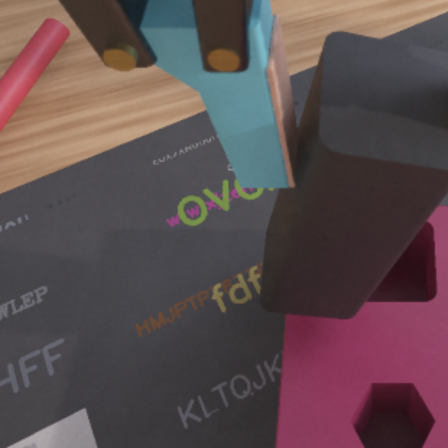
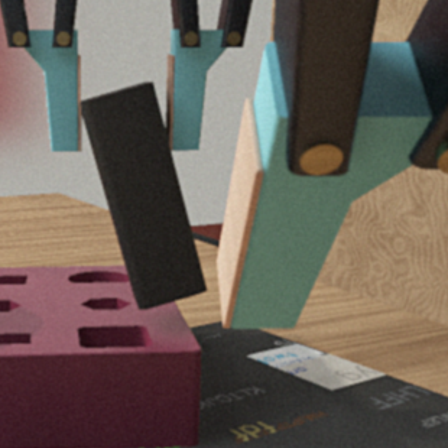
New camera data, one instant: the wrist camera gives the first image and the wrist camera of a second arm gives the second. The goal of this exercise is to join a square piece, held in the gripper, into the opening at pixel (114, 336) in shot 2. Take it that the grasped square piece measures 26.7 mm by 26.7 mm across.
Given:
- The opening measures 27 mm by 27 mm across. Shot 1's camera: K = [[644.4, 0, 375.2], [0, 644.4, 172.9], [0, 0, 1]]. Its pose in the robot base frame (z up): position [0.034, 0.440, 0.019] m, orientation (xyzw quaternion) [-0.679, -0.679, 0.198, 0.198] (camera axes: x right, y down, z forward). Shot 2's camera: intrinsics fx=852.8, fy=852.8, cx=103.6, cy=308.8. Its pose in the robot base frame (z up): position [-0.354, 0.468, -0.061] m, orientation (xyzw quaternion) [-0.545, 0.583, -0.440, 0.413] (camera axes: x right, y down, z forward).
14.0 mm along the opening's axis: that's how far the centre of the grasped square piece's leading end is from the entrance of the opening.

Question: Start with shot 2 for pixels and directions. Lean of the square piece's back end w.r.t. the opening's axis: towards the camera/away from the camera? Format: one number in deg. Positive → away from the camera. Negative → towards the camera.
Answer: -0.9
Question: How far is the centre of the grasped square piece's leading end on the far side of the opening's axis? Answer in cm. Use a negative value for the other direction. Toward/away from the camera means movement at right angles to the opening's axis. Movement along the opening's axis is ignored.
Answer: +1.18
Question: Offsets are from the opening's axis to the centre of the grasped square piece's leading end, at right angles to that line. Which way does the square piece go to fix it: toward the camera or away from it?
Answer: Toward the camera, 11.8 mm.
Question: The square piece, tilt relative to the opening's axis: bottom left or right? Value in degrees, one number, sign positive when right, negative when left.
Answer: +15.8
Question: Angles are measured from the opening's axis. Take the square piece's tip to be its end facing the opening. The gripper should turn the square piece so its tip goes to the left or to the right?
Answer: So the tip goes to the left.
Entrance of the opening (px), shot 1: (390, 259)
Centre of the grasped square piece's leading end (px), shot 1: (311, 269)
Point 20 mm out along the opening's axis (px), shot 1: (392, 228)
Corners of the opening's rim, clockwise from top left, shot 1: (346, 219), (433, 219), (437, 302), (344, 302)
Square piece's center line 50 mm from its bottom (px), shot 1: (356, 178)
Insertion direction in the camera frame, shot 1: [0.00, 0.54, 0.84]
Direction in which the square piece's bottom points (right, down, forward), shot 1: [-0.27, 0.51, 0.82]
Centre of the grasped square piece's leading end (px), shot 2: (169, 293)
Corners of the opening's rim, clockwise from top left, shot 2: (77, 326), (145, 325), (154, 346), (79, 348)
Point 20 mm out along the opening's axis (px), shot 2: (114, 284)
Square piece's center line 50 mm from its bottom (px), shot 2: (135, 167)
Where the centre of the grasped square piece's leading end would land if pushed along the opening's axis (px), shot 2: (168, 327)
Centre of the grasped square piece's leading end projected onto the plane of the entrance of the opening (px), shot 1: (315, 288)
